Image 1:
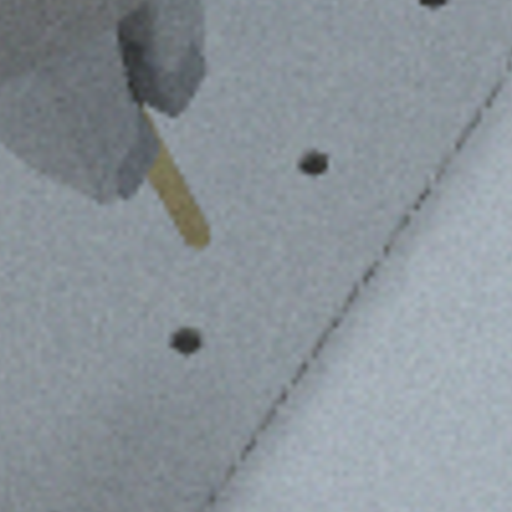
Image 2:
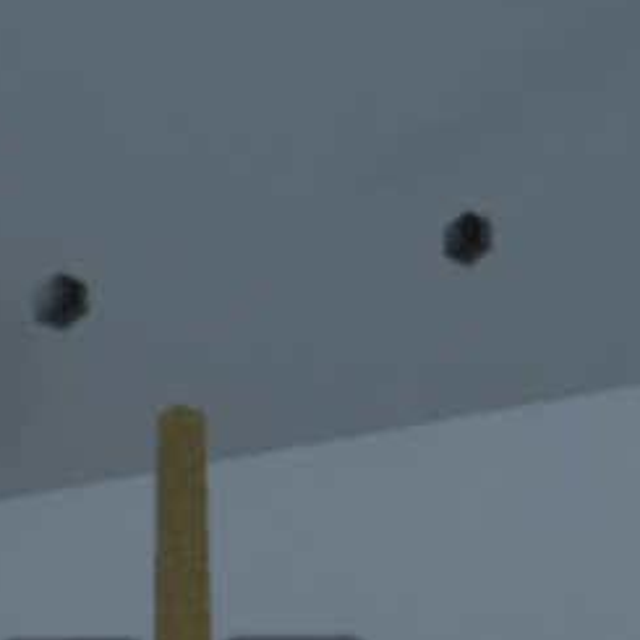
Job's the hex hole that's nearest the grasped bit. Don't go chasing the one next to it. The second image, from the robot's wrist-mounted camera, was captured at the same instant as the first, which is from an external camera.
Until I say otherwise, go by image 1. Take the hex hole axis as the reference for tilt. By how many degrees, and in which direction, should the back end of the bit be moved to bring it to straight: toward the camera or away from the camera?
16°, away from the camera
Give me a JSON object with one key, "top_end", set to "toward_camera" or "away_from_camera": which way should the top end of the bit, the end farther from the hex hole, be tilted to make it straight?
{"top_end": "away_from_camera"}
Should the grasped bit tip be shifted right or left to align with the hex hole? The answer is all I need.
Left
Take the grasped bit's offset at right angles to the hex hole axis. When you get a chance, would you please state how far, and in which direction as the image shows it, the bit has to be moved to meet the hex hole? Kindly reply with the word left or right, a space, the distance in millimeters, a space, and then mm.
left 2 mm
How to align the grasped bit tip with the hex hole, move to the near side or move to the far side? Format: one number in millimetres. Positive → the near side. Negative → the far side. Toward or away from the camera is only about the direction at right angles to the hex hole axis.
1
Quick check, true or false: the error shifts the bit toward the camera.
False
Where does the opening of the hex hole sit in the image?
[186, 340]
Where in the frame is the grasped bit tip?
[198, 237]
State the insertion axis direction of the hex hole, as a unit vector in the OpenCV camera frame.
[0.06, 0.47, 0.88]
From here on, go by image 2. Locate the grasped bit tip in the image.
[180, 426]
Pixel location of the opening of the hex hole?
[61, 302]
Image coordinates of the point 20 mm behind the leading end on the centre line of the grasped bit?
[182, 615]
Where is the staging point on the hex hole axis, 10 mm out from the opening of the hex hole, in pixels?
[108, 364]
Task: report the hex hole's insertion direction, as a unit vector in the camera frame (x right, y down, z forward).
[-0.32, -0.23, 0.92]
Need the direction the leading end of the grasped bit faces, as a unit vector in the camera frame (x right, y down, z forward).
[-0.01, -0.26, 0.97]
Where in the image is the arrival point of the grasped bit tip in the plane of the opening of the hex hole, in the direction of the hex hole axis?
[91, 313]
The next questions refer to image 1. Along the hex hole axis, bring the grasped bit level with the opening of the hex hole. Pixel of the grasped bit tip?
[203, 331]
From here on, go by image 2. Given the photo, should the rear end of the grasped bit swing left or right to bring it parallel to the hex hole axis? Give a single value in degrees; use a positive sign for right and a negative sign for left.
18
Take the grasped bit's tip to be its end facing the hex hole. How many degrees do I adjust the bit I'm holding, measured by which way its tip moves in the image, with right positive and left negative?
-18°
